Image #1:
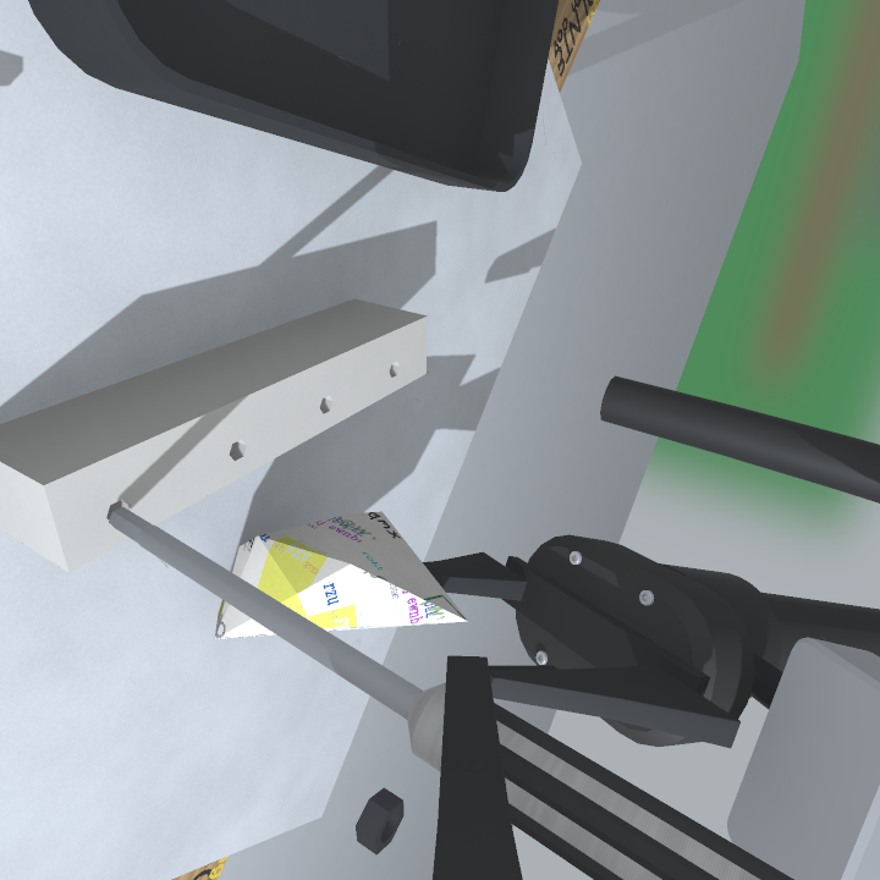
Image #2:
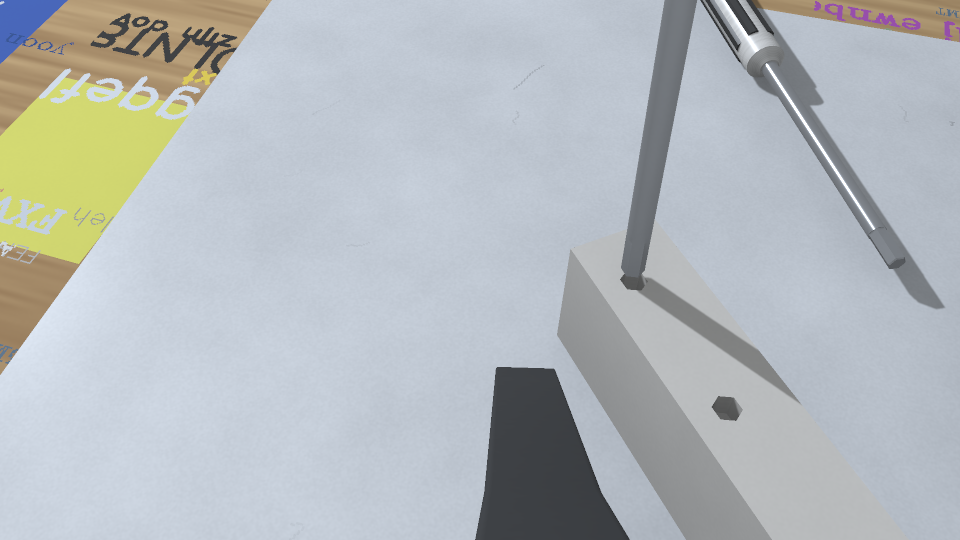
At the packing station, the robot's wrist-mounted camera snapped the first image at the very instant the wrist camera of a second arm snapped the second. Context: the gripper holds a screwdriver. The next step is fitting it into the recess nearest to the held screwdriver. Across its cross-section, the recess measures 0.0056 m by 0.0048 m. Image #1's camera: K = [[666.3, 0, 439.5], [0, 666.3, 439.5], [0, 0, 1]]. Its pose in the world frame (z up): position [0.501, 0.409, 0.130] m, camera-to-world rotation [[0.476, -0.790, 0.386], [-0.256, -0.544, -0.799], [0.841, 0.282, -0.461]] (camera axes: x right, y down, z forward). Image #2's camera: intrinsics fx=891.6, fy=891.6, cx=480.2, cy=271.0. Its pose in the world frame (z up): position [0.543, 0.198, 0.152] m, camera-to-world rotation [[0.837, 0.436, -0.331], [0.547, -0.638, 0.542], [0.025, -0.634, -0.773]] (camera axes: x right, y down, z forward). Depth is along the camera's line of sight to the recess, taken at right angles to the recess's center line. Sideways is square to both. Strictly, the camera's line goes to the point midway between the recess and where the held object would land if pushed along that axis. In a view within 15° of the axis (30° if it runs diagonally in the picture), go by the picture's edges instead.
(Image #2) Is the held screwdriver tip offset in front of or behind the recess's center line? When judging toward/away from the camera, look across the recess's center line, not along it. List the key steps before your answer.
Image #2: leading end at (632, 270), recess at (633, 280)
Image #1: leading end at (118, 517), recess at (118, 511)
Let g be the gap along the axis, d the offset away from image #2's camera, and s the offset to the right in image #2
s ≈ -0.7 mm
In image #2 it looks 1.9 mm out along the axis: 0.65 g + 0.76 d = 1.9
In image #1 it looks 0.5 mm out along the axis: 0.66 g - 0.74 d - 0.14 s = 0.5
Solving: g = 1.7 mm, d = 1.0 mm
Final answer: behind

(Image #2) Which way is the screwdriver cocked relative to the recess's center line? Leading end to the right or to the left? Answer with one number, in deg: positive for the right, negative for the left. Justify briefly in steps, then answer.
Leading end at (632, 270)
50 mm back along its center line: (670, 58)
If it were straight, that would be at (683, 64)
The difference has a component of 14.0 px to the left
At about 6.55 px/mm, that's 14.0 / 6.55 = 2.1 mm
Its back end leans asin(2.1 / 50) = 2° that way, so its leading end points to the right
Final answer: 2

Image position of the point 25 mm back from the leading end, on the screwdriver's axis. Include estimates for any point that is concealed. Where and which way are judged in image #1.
(198, 567)

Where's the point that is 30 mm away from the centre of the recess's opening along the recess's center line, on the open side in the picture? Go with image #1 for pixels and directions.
(219, 565)

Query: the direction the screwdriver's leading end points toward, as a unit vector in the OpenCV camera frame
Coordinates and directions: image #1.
[-0.82, -0.32, 0.48]

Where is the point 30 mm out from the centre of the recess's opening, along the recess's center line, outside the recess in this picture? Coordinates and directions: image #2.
(661, 171)

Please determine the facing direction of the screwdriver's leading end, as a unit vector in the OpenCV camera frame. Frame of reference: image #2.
[0.01, 0.66, 0.76]

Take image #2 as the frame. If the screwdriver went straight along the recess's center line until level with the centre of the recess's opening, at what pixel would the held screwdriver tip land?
(631, 275)

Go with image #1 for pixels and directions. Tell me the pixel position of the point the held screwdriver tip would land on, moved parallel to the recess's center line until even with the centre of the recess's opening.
(113, 514)
